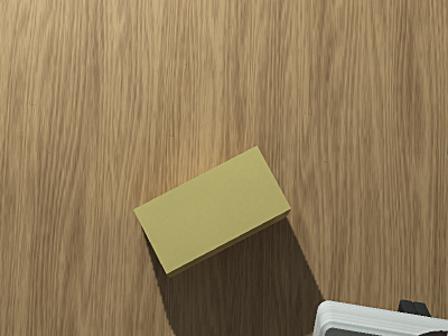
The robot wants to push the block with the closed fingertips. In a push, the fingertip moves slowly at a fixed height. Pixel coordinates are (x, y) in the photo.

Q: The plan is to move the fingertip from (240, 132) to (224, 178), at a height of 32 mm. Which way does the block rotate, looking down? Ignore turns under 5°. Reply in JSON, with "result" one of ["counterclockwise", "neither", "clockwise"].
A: {"result": "clockwise"}
